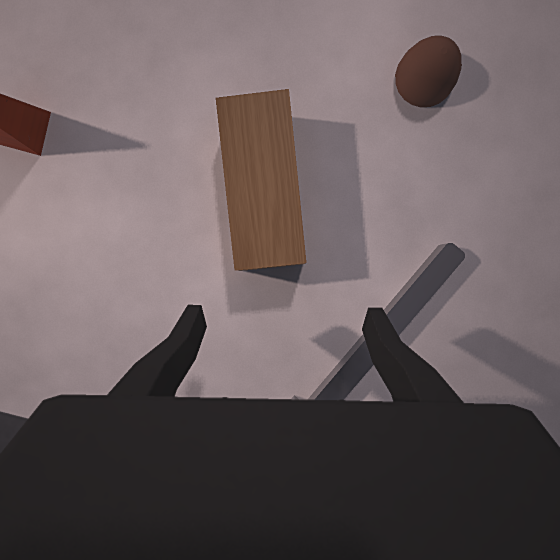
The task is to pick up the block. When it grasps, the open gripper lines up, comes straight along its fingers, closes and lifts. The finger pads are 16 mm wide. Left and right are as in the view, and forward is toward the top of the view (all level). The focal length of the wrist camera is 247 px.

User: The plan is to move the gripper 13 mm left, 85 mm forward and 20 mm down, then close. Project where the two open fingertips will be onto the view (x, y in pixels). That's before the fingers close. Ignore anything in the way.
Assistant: (191, 168) and (333, 169)

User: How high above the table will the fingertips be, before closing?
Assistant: 24 mm

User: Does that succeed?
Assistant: Yes
